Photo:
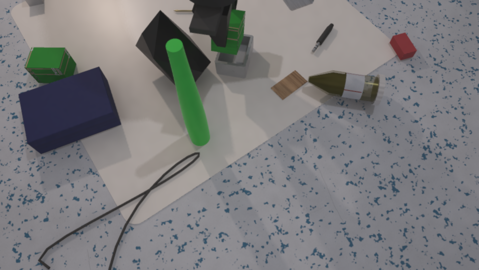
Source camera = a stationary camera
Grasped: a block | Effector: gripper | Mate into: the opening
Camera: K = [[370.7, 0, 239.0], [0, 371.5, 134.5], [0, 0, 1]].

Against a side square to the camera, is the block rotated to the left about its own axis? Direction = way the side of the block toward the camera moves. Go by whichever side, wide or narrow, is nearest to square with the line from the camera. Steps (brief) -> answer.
Across its leading end, its midline runs from [215, 41] to [240, 45]
Square to the camera, that would run from [215, 42] to [240, 43]
So it's rolled about 11° to the left
=> Yes
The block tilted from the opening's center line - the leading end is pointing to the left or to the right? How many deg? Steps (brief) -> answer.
Leading end at [227, 43]
10 mm back along its center line: [228, 34]
If it were straight, that would be at [227, 36]
The difference has a component of 1.0 px to the right
At about 1.01 px/mm, that's 1.0 / 1.01 = 1.0 mm
Its top leans asin(1.0 / 10) = 6° that way, so its leading end points to the left
=> Left, 6 degrees
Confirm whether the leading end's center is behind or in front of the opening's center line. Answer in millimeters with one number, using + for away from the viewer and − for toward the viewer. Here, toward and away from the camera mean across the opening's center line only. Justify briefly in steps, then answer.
Leading end at [227, 43], opening at [234, 48]
Gap along the axis ≈ 13.4 mm
Pushed straight in, it lands at [228, 51]
Its miss has a component of 2.7 px toward the viewer
Scale that way ≈ 0.76 px/mm
Offset = 2.7 / 0.76 = 3.6 mm
=> -3.6
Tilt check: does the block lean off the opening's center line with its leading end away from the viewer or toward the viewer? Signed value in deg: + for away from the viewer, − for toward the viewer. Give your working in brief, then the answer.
If it were straight, the block would be seen about 40° from end-on
It's seen about 58° from end-on
Its top leans 58 - 40 = 18° away from the viewer, so its leading end points toward the viewer
=> -18
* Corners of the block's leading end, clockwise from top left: [219, 32], [243, 36], [236, 55], [210, 50]
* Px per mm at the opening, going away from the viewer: 0.8
